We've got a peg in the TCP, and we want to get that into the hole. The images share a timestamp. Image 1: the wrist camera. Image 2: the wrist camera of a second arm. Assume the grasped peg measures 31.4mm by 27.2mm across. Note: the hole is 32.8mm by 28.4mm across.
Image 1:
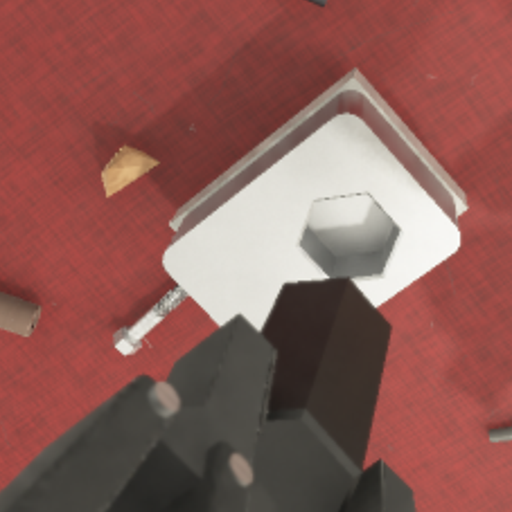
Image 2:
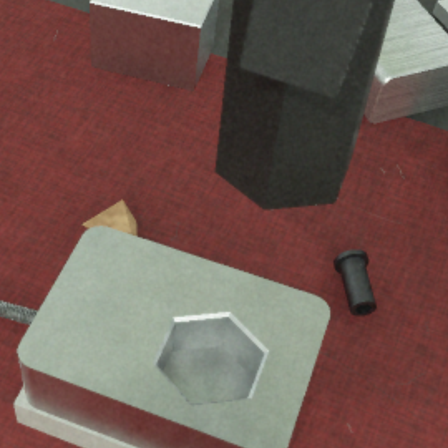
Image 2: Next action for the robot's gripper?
Tilt the peg's rear end 2.6° right and 5.3° to the near side, pivoting on its leading end. Move the peg 7.1 mm left and 8.4 mm to the near side. Then slide it straight in.
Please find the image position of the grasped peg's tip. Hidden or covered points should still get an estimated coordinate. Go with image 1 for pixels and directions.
(327, 329)
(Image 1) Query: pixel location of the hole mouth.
(349, 239)
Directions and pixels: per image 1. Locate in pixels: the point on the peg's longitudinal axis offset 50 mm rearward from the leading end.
(280, 467)
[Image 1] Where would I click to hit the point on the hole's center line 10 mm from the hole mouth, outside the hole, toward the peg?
(347, 253)
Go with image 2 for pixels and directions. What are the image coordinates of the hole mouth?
(211, 357)
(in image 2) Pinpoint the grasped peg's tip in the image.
(282, 170)
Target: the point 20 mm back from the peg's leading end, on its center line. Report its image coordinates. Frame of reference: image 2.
(297, 93)
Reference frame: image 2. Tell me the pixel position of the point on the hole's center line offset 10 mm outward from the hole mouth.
(214, 338)
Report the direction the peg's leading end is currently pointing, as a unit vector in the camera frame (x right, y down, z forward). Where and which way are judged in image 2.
[0.00, 0.63, 0.78]
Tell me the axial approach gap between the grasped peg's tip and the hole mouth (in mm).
70.8 mm
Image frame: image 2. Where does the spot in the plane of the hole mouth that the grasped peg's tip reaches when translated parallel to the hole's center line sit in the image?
(239, 339)
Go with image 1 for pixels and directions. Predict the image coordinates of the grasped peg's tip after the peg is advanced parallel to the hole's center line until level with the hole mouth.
(344, 208)
